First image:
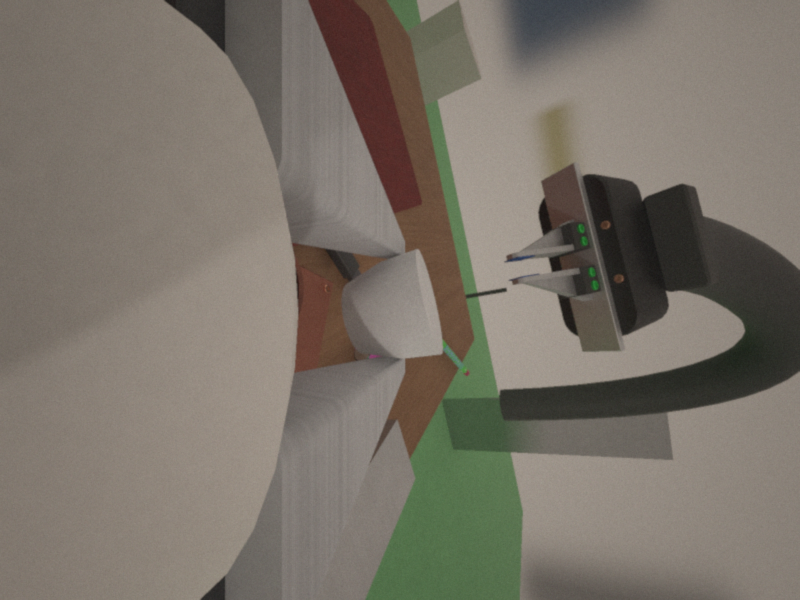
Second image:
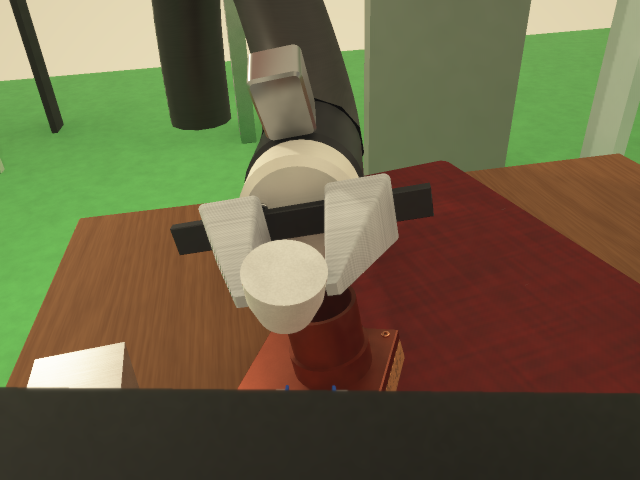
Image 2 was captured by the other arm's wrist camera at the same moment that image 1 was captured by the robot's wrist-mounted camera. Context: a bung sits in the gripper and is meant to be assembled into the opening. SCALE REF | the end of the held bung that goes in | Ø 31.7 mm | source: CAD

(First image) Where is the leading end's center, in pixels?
x=357, y=317
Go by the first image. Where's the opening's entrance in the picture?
x=254, y=286
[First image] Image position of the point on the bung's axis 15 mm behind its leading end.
x=400, y=308
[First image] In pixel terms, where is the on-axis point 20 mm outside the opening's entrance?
x=307, y=284
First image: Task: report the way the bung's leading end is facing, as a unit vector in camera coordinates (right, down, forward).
[-0.96, 0.22, 0.20]
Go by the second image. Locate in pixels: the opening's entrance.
x=318, y=300
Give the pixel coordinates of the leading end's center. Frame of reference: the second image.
x=285, y=310
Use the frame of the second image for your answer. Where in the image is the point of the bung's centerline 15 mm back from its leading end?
x=284, y=287
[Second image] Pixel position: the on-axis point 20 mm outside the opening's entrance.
x=309, y=265
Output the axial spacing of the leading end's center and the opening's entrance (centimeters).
1.6
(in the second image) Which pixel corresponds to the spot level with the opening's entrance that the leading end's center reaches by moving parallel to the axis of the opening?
x=294, y=339
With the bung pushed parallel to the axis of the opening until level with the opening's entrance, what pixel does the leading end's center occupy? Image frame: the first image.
x=321, y=317
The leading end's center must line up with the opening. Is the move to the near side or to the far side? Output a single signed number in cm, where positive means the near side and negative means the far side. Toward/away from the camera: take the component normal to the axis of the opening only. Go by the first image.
2.6
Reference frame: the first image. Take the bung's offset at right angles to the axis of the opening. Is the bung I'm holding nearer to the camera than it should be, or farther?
It's farther than it should be.
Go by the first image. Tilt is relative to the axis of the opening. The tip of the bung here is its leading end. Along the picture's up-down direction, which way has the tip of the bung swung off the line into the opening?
Downward
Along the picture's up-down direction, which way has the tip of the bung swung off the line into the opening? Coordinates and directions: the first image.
Downward
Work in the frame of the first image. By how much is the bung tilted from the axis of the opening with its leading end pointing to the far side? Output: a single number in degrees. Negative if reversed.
-16.4
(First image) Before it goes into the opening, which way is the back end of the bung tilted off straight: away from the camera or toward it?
The back end is tilted 16.4° away from the camera.
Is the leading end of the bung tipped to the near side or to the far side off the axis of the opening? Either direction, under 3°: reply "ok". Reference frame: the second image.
Far side
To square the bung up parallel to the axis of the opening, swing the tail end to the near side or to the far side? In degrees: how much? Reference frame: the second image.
18.6° to the far side
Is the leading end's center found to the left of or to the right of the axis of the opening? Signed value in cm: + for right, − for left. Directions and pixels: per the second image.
-1.5
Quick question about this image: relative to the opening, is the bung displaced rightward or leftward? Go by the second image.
It's displaced leftward.
